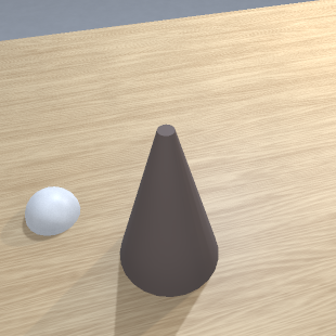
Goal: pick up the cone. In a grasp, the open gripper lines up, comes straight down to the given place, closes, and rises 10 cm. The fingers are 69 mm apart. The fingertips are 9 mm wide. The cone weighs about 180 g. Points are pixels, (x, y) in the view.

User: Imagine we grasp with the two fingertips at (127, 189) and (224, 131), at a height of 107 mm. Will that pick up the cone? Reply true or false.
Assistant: false
